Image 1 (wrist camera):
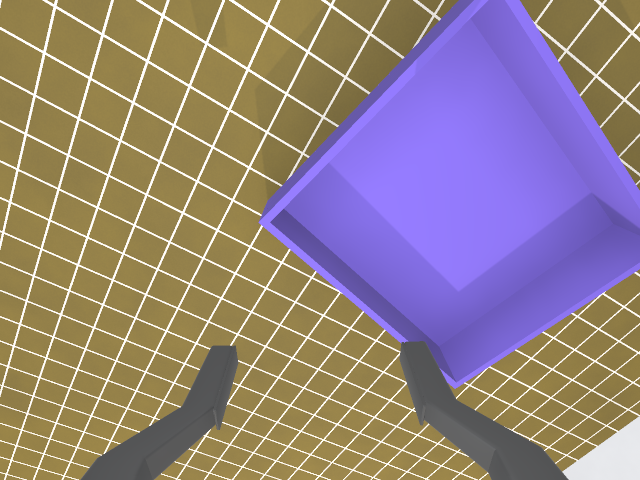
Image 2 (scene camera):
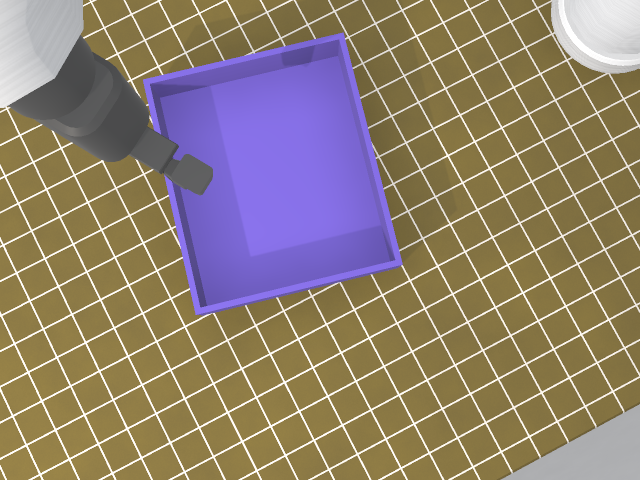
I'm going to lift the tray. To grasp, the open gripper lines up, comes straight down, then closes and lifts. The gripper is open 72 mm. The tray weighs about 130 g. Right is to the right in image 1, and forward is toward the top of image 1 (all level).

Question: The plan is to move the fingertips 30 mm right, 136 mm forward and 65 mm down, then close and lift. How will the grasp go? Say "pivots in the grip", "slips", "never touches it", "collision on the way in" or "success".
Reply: collision on the way in

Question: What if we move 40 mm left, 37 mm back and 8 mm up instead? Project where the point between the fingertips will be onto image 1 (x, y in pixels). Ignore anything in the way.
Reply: (232, 428)

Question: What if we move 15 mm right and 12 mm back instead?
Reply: (351, 372)

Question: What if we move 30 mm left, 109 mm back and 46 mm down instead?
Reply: (274, 425)
